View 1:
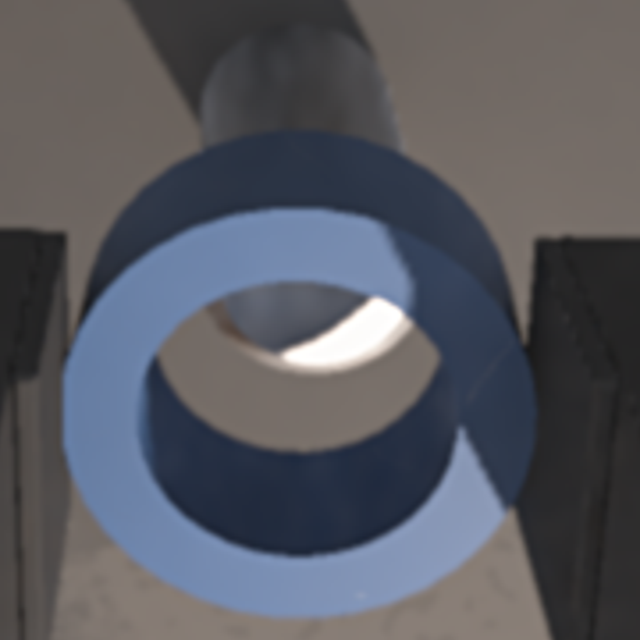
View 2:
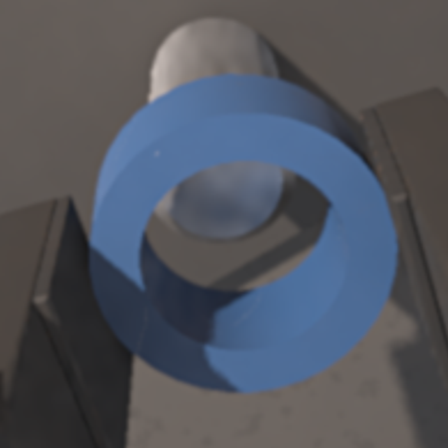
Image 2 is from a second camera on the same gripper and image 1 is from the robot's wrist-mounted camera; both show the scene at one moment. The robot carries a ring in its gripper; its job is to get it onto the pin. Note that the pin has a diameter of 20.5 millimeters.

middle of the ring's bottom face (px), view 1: (297, 326)
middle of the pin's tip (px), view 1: (315, 277)
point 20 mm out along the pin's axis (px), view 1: (329, 391)
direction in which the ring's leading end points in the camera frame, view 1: [0.05, -0.38, 0.92]
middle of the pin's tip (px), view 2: (220, 182)
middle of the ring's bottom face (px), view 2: (235, 205)
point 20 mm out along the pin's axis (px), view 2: (223, 257)
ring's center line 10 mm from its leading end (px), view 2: (240, 240)
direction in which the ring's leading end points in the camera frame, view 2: [-0.03, -0.30, 0.95]
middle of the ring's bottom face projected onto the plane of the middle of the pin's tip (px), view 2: (232, 176)
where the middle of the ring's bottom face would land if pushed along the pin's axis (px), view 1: (293, 280)
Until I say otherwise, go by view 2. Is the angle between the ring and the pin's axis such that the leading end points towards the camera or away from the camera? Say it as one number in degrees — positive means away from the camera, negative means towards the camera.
3
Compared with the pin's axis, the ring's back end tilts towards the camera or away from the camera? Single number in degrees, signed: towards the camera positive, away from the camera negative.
3
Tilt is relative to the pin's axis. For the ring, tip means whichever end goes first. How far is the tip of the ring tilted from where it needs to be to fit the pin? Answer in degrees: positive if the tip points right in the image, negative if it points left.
-2°
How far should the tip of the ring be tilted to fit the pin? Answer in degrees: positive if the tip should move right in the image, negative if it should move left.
+2°
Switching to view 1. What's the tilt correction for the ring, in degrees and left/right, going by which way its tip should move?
3° left
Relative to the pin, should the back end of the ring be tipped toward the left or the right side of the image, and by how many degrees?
Toward the right side, 3 degrees
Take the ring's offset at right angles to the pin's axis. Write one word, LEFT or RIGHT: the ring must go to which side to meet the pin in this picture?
RIGHT
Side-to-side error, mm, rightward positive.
-1.9 mm
